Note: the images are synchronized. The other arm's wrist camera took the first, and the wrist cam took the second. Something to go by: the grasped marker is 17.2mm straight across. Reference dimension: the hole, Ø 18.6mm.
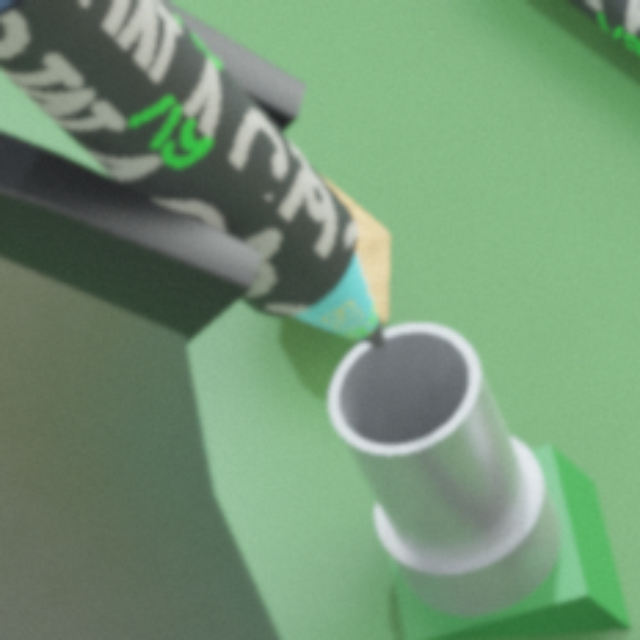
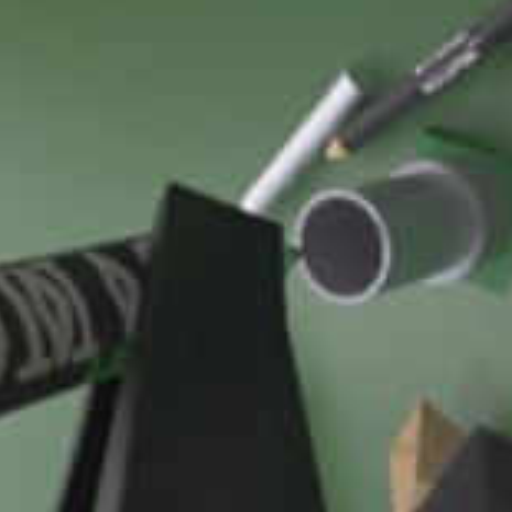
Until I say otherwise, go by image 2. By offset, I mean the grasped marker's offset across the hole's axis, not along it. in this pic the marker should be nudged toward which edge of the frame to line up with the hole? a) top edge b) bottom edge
b

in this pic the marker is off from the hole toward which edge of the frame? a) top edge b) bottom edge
a

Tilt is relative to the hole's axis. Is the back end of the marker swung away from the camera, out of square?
No
